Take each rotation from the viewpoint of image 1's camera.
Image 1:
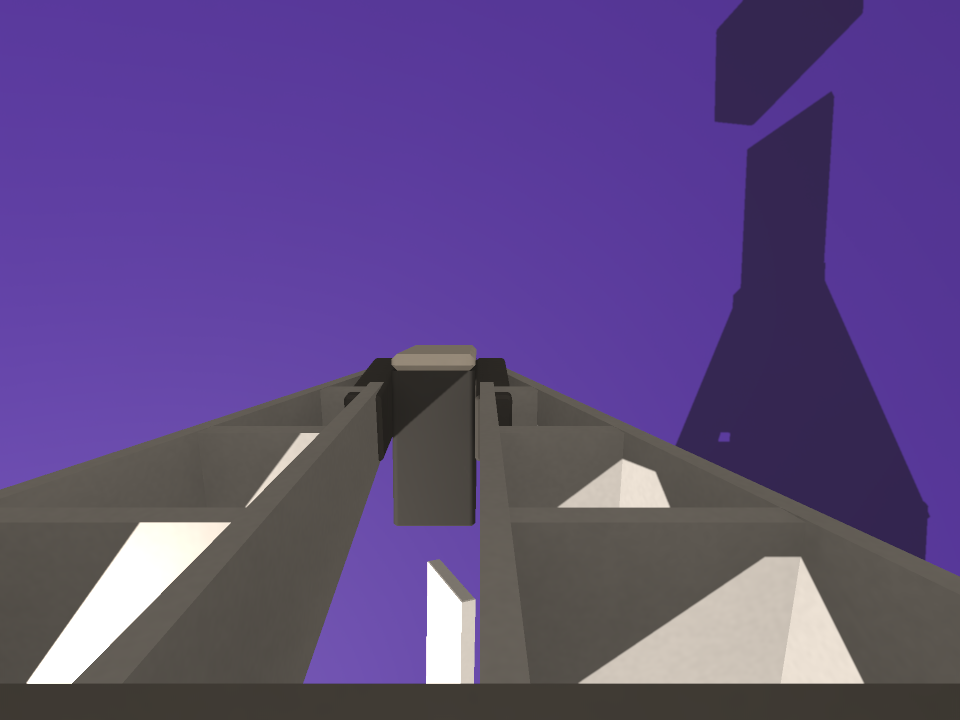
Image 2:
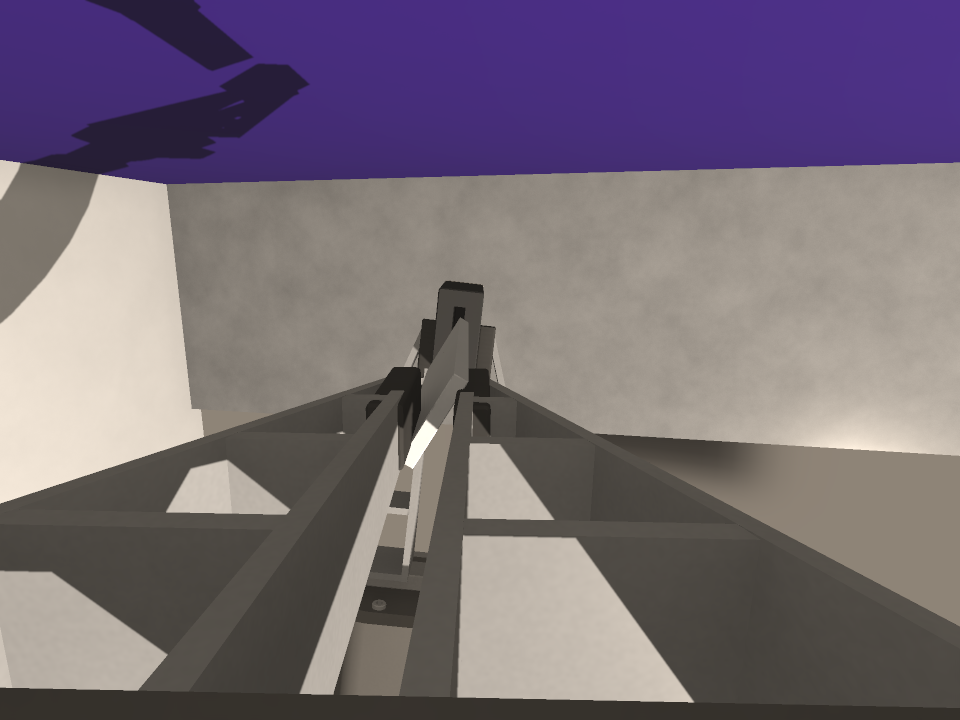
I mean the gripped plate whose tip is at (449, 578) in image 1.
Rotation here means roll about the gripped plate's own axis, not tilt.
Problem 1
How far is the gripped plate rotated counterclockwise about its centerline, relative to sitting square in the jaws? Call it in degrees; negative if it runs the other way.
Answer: 31
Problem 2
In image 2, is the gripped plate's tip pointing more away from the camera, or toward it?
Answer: Away
